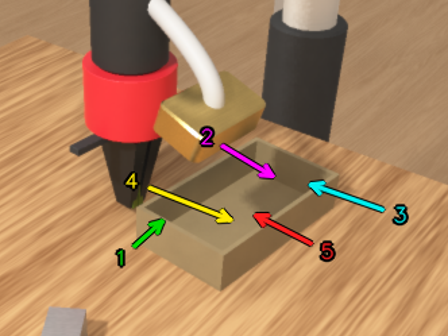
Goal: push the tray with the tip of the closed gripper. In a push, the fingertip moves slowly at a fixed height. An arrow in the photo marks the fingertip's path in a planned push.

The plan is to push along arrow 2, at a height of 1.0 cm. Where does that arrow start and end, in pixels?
From (222, 146) to (272, 175)

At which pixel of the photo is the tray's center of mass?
(239, 213)

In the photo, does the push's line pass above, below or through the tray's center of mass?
Above it

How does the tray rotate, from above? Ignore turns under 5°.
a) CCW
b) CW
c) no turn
b
